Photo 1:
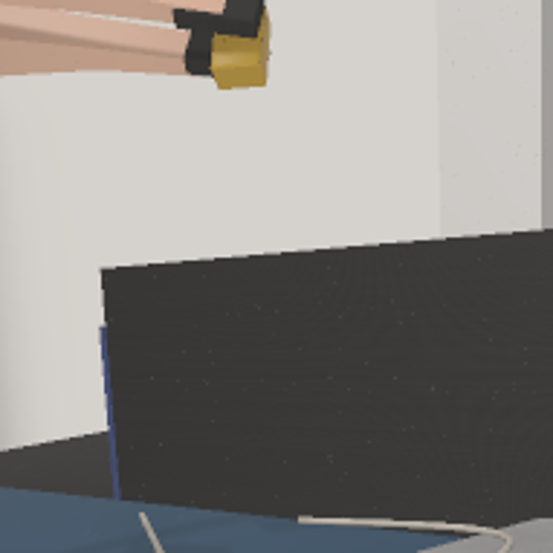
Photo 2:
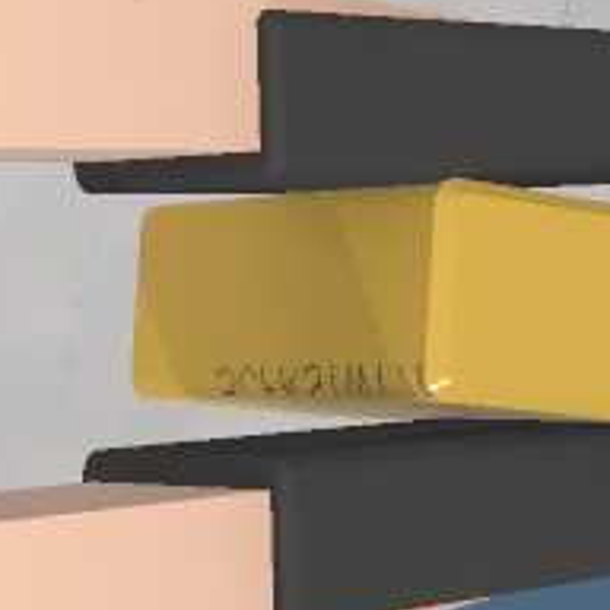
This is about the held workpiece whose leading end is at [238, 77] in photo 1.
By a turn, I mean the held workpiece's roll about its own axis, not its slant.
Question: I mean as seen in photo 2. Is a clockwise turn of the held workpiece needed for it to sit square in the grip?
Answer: no
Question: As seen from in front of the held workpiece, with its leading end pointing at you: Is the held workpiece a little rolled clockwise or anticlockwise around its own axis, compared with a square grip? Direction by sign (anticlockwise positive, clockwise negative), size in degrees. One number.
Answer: 7
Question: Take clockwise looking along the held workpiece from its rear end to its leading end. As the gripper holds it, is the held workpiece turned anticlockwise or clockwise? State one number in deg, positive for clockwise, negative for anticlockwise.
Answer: 7
